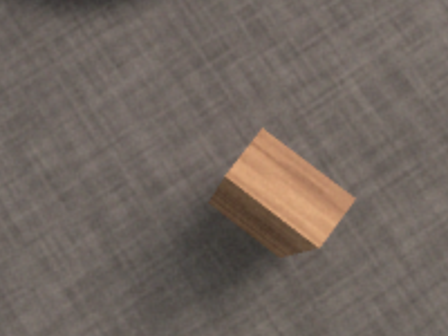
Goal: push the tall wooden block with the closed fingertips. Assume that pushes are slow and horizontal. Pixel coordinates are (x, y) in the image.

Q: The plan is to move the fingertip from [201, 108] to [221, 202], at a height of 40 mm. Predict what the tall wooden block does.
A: It slides, and turns counterclockwise by about 45° (seen from above).
